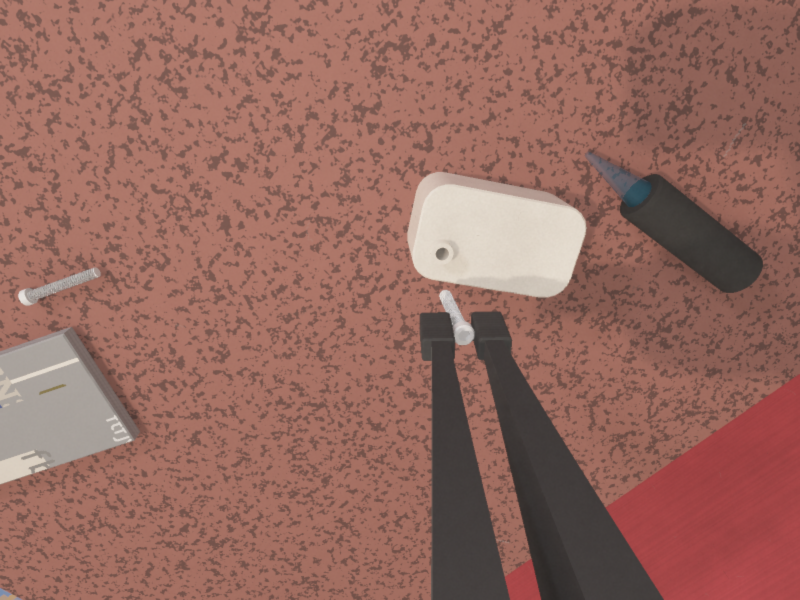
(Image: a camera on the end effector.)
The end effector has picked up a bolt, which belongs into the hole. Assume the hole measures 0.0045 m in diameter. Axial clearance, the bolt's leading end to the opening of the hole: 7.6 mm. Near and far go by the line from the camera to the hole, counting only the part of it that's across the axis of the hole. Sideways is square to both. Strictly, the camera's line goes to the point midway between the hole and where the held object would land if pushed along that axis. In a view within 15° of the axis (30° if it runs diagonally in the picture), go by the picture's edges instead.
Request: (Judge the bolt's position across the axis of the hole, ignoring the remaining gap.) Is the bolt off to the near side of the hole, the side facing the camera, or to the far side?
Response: far
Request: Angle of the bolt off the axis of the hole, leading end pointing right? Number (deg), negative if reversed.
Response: -2.0
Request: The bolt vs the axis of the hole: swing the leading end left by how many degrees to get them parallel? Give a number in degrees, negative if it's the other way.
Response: -2.0
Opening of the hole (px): (442, 254)
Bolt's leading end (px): (445, 295)
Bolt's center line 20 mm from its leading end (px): (456, 320)
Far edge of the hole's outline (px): (444, 259)
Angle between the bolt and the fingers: 5.9 deg
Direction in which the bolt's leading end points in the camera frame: [-0.10, -0.36, 0.93]
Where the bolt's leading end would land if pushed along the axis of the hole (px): (442, 286)
